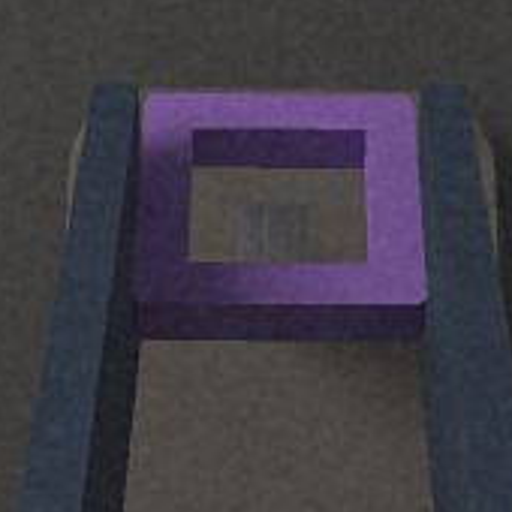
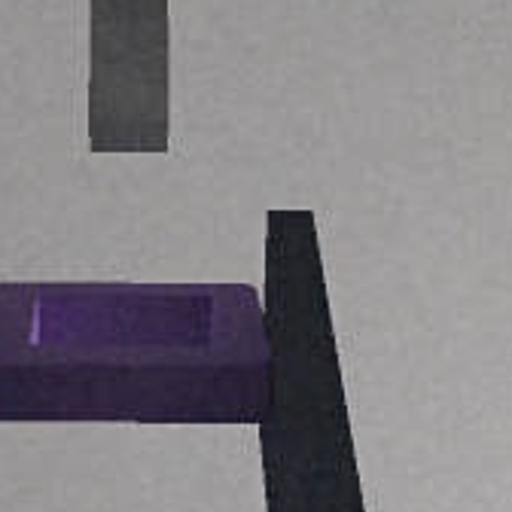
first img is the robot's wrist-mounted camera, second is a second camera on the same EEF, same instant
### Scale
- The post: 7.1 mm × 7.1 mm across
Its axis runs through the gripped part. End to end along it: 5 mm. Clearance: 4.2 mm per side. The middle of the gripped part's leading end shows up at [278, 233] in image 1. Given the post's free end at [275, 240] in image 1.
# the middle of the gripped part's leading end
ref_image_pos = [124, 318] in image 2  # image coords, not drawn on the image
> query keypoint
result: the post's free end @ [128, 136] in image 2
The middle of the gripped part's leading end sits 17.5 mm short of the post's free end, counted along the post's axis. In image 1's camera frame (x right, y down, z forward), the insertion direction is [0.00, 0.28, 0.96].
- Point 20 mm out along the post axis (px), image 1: [274, 211]
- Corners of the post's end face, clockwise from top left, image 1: [238, 203], [312, 203], [312, 278], [237, 277]
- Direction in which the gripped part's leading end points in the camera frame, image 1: [-0.01, 0.77, 0.63]
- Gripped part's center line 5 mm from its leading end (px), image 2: [123, 375]
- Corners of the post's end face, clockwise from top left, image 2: [88, 120], [169, 121], [167, 152], [89, 152]
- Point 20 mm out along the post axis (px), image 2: [128, 352]
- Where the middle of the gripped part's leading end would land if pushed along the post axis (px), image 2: [124, 130]
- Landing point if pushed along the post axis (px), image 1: [278, 256]
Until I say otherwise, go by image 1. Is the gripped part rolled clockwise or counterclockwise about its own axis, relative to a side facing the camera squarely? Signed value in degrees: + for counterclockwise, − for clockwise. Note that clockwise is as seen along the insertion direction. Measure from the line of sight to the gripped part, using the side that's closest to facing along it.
1
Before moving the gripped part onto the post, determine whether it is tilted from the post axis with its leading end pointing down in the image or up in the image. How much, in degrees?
Down, 34°
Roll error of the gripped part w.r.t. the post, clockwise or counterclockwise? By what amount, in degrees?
0°
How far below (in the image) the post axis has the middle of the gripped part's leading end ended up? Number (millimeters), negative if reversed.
1.5
